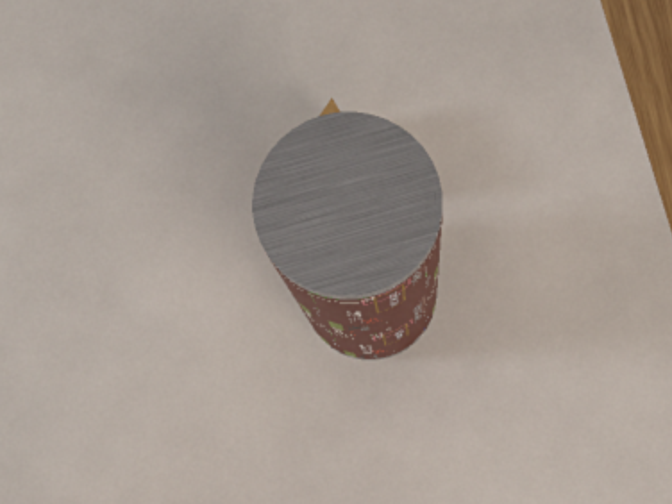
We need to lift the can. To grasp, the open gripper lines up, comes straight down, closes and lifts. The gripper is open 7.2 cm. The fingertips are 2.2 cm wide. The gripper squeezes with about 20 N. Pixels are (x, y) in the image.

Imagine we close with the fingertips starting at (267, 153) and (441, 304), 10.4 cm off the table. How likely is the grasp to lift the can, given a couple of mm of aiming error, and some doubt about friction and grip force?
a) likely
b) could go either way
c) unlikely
a
